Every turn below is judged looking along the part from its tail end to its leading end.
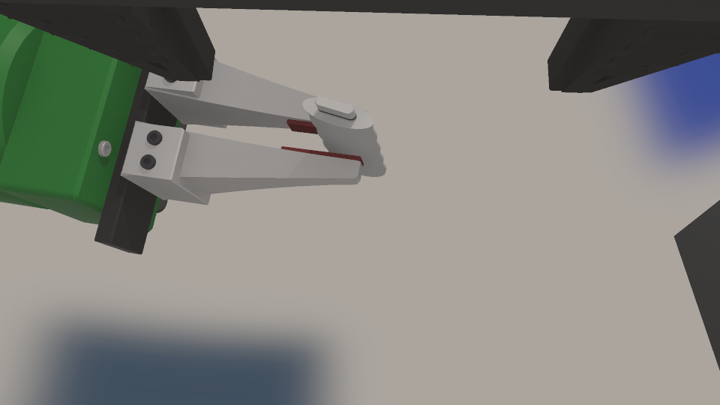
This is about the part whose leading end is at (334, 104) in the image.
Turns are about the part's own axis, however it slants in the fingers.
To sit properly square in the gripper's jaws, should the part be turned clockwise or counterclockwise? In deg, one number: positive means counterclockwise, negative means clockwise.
-10

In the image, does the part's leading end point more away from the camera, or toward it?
Toward
